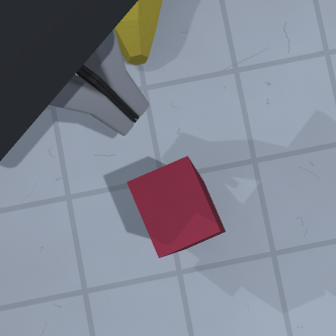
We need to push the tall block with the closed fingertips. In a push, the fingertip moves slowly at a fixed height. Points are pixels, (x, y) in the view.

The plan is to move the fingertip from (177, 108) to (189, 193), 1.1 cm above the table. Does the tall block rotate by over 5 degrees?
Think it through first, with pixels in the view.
In the view, it goes mostly down.
The center of mass is at (186, 211). Projected to the push's height, it's at (192, 214).
The push's line passes through the center of mass.
Pushing down, through the center of mass, slides it with almost no turn.
Answer: No.
